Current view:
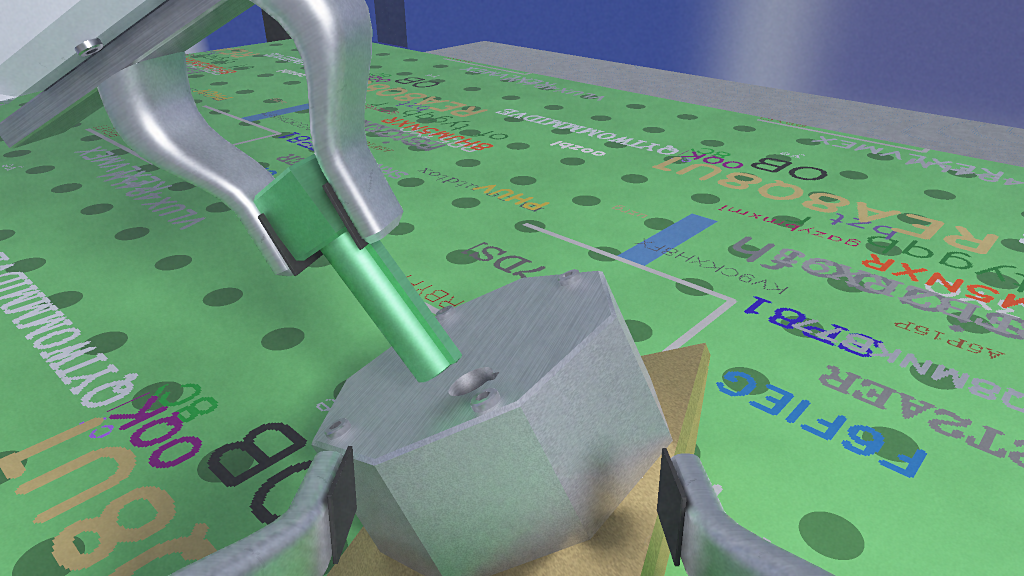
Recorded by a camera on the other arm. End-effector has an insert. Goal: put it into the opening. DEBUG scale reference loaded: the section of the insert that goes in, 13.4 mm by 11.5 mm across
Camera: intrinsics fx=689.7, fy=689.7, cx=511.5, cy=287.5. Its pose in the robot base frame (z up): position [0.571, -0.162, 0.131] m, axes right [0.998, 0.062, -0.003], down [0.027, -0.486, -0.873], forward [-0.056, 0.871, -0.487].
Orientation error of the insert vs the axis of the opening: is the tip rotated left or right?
right
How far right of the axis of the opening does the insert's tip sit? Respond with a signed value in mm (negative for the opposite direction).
-5.1
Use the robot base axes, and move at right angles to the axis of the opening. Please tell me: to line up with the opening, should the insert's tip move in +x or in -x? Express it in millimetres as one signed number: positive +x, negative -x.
5.0
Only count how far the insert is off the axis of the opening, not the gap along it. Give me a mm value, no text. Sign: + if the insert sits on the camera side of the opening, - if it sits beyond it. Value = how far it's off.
-2.2
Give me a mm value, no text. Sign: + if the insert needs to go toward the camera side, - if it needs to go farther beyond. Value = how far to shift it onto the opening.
2.2
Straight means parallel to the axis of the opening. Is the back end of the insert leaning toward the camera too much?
No
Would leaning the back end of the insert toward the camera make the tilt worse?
No
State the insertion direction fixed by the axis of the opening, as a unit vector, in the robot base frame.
[0.43, -0.14, -0.89]
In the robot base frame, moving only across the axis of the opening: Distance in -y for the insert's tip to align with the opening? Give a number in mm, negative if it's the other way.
-0.1
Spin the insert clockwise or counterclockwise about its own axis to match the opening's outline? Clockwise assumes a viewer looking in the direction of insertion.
counterclockwise
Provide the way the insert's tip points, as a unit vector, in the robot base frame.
[0.56, -0.18, -0.81]
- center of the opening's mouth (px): (470, 381)
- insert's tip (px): (438, 368)
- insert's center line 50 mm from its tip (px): (309, 191)
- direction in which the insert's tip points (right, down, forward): [0.55, 0.81, 0.20]
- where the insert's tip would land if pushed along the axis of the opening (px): (450, 388)
